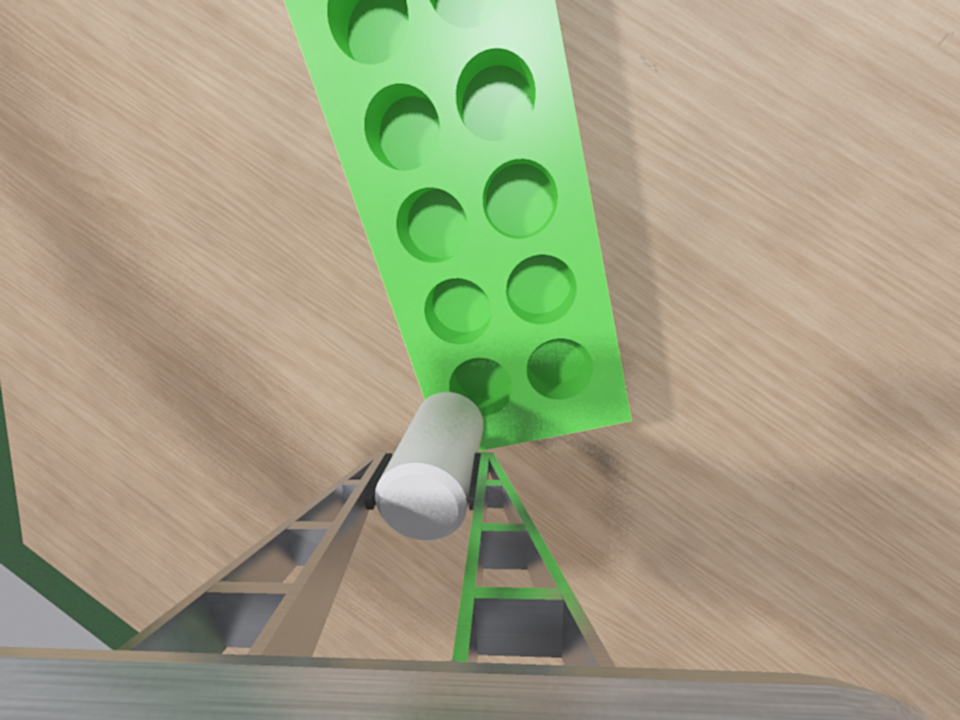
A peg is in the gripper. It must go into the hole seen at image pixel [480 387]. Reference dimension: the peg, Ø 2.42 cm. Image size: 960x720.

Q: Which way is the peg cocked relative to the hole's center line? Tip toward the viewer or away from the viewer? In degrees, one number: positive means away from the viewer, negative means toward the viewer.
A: 0
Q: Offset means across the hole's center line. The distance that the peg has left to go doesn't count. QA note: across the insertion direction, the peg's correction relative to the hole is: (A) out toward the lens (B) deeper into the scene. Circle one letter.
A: A
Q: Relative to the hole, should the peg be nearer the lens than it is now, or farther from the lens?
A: Nearer
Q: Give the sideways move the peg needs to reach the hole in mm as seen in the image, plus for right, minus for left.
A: +7.7 mm
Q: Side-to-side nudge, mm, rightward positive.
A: 7.7 mm
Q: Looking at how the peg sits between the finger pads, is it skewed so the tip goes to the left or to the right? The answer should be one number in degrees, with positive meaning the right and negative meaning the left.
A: 2
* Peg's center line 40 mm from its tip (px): x=425, y=489
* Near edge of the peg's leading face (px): x=456, y=396
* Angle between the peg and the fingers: 2°
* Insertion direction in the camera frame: [0.08, -0.35, 0.93]
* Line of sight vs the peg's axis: 29°
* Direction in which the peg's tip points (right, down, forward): [0.10, -0.34, 0.94]
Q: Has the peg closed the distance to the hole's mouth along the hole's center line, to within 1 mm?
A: No
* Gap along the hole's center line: 13.6 mm
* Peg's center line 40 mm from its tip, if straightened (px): x=428, y=490
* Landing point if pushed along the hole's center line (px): x=455, y=404
